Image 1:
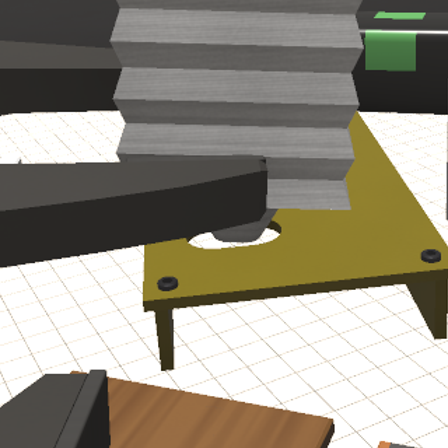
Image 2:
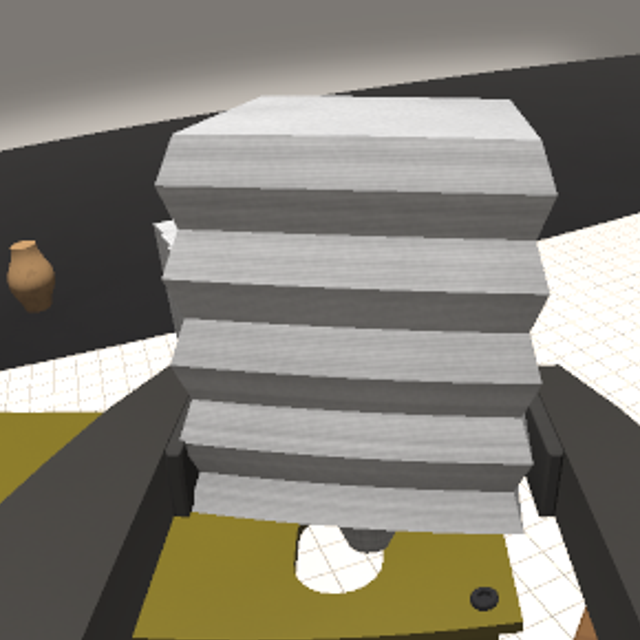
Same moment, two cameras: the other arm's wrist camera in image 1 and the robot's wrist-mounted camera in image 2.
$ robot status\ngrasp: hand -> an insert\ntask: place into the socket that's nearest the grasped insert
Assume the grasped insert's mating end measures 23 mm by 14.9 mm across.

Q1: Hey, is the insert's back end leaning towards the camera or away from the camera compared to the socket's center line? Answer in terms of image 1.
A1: towards
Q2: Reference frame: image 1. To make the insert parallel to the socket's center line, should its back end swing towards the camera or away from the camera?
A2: away
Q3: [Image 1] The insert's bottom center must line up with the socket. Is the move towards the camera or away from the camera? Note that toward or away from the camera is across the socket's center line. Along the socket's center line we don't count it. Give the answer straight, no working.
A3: away
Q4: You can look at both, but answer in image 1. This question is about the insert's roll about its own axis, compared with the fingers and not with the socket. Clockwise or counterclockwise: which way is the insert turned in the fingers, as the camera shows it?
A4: clockwise
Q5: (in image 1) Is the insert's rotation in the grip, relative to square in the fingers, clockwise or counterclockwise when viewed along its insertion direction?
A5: Clockwise
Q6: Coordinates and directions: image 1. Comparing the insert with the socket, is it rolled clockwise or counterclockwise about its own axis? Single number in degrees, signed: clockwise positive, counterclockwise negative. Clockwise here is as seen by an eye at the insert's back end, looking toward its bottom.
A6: +6
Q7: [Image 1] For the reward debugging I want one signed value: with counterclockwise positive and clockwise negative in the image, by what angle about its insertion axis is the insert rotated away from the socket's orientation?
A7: -6°
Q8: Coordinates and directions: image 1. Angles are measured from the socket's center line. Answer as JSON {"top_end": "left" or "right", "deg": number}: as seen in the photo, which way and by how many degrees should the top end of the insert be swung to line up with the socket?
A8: {"top_end": "left", "deg": 5}
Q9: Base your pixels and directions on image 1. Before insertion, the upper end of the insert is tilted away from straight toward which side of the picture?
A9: Right
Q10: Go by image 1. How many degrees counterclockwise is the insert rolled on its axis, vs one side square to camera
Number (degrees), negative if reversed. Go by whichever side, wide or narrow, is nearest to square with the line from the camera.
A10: -1
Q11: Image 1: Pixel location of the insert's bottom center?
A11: [236, 234]
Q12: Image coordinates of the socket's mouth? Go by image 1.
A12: [233, 232]
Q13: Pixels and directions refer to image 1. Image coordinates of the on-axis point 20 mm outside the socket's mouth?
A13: [227, 156]
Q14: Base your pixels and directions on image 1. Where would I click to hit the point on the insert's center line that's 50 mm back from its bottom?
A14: [239, 34]
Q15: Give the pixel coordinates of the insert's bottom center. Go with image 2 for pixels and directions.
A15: [369, 533]
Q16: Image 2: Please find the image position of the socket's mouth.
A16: [338, 545]
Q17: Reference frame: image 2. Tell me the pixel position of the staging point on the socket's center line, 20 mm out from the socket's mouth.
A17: [324, 459]
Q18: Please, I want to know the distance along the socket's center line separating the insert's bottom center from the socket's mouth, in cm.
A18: 0.22 cm
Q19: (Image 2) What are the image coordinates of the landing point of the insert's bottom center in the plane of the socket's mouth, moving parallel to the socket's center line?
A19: [370, 541]
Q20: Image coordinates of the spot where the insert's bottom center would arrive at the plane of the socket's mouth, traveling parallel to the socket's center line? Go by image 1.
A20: [237, 242]
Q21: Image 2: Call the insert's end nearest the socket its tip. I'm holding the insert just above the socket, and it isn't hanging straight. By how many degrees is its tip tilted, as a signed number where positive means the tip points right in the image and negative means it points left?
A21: -6°
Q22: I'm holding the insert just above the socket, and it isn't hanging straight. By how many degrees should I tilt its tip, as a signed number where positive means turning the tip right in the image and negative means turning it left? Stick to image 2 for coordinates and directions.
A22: 6°
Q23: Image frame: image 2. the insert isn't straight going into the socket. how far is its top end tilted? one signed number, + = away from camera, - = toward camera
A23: +4°
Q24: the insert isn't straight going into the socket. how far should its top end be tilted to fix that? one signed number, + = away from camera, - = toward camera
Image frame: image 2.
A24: -4°
